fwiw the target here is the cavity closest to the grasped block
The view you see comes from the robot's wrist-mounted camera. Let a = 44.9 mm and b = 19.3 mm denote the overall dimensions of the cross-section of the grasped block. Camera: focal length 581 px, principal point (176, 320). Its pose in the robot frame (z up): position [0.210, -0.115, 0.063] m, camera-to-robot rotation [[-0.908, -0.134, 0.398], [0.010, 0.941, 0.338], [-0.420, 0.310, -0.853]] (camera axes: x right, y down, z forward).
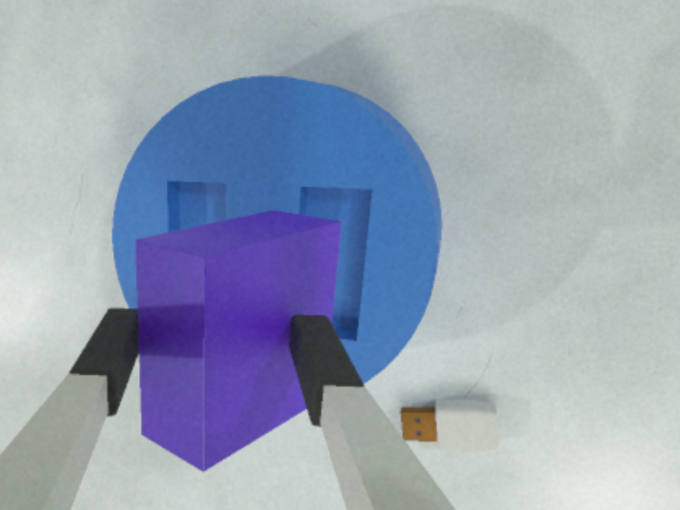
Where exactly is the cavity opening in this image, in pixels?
(329, 265)

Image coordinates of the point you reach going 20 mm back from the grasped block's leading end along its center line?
(247, 326)

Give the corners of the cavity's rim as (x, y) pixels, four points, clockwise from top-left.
(300, 186), (372, 189), (356, 341), (291, 331)

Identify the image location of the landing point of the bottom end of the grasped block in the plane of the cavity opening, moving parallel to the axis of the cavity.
(328, 270)

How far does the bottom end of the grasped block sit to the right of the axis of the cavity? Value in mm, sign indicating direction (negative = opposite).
0

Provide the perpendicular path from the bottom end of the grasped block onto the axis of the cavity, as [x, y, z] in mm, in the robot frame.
[-0.2, -1.5, 0.0]

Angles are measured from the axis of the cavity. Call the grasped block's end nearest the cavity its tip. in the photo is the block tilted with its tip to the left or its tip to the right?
right

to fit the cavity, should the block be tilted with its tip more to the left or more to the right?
left

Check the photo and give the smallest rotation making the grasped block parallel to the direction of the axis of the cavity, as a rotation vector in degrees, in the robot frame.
[1, -22, 0]

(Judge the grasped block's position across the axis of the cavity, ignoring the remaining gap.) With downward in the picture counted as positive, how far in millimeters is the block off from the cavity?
+1 mm

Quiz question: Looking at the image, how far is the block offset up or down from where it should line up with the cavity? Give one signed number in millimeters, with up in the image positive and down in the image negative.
-1 mm

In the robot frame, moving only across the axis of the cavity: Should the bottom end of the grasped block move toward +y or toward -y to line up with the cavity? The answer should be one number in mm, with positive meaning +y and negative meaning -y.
-1

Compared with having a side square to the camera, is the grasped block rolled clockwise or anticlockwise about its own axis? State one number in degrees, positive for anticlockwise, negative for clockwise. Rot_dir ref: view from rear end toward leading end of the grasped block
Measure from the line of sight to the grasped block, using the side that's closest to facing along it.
-32

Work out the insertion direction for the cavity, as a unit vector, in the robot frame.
[0.00, 0.00, -1.00]
